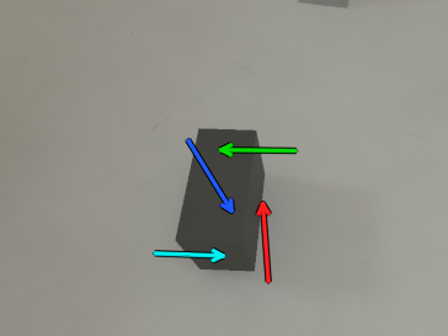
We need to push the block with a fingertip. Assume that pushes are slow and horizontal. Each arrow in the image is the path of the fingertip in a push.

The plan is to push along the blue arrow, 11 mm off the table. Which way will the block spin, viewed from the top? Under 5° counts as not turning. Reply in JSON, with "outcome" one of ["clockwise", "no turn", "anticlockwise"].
{"outcome": "clockwise"}
